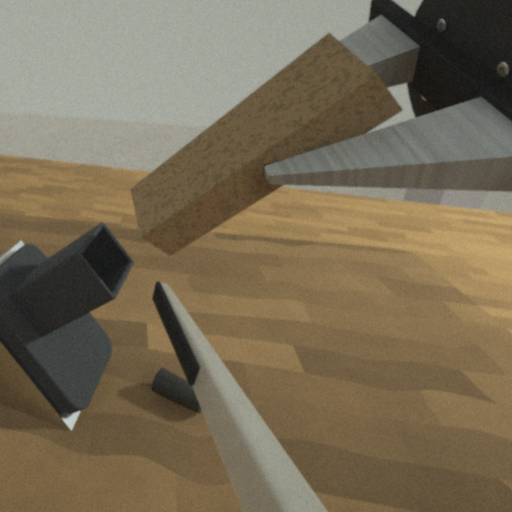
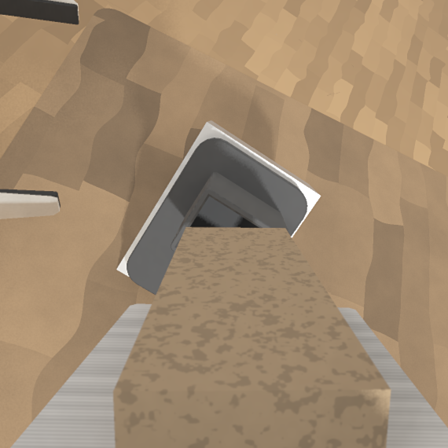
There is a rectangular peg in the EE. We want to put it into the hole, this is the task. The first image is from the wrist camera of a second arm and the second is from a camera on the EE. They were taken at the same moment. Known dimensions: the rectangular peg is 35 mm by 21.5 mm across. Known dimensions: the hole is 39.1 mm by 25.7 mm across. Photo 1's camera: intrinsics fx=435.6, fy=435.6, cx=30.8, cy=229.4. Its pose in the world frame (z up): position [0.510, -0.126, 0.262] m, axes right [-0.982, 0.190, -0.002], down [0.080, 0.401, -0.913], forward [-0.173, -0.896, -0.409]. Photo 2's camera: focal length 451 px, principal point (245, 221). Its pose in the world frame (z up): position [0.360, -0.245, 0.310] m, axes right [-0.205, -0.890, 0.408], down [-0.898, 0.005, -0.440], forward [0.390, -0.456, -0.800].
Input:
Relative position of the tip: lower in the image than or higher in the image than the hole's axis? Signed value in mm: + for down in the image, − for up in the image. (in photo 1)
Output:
-5.0
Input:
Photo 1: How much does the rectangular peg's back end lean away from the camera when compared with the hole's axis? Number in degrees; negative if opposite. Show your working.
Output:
If it were straight, the rectangular peg would be seen about 69° from end-on
It's seen about 68° from end-on
Its back end leans 69 - 68 = 1° towards the camera, so its tip points away from the camera
Answer: -1
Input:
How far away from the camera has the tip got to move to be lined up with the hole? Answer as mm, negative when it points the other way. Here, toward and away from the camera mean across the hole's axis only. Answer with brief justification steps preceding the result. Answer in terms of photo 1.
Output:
Photo 1: tip at (149, 221), hole at (108, 257)
Photo 2: tip at (235, 257), hole at (232, 245)
Let g be the gap along the axis, d the offset away from photo 1's camera, and s the offset downward in photo 1
s ≈ -5.0 mm
In photo 1 it looks 27.4 mm out along the axis: 0.88 g + 0.47 d + 0.01 s = 27.4
In photo 2 it looks 1.3 mm across the axis (right is positive): 0.75 d - 0.67 s = 1.3
Solving: g = 32.7 mm, d = -2.7 mm
Answer: 2.7
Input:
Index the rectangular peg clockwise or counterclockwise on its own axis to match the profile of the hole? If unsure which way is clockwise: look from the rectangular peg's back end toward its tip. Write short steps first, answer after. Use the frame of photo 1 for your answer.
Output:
Across its tip, its midline runs from (135, 211) to (163, 230)
Matched to the hole, that would run from (135, 205) to (163, 237)
So it's rolled about 32° counterclockwise
Answer: clockwise
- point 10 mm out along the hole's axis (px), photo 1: (122, 249)
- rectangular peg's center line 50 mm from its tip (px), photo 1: (236, 159)
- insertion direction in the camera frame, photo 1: [-0.66, 0.49, 0.56]
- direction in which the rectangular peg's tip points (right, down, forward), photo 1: [-0.62, 0.54, 0.57]
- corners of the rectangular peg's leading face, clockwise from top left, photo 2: (185, 227), (285, 228), (283, 286), (186, 286)
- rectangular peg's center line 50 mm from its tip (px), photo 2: (239, 310)
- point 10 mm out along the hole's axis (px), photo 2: (231, 252)
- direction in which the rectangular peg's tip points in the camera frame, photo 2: [-0.04, -0.18, 0.98]
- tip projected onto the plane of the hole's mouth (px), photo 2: (235, 233)
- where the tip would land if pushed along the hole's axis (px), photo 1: (101, 251)
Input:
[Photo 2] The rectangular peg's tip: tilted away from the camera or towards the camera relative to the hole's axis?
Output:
away
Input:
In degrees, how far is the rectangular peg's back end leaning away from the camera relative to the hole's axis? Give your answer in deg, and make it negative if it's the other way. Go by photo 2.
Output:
-3
